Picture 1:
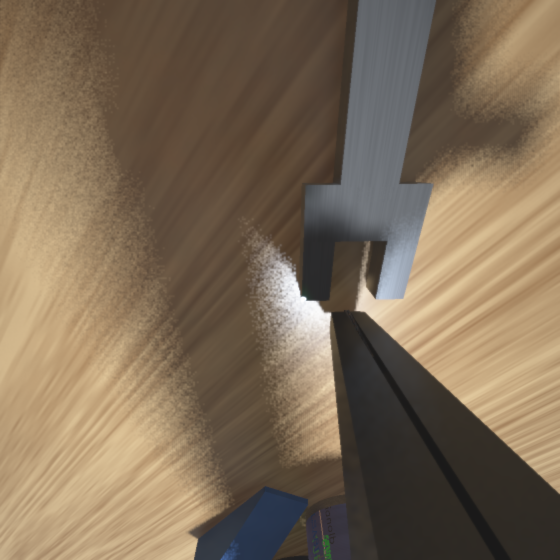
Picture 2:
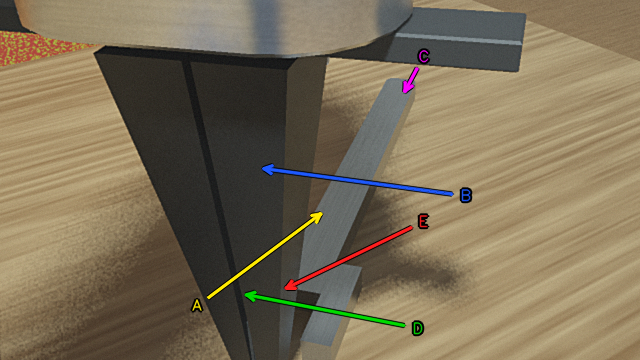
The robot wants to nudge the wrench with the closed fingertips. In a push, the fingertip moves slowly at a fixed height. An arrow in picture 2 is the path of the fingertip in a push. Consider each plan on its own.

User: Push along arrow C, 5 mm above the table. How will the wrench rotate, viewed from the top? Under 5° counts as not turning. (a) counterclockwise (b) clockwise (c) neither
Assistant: c

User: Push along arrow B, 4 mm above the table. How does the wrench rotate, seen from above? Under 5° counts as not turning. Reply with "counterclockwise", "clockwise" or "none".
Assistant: counterclockwise
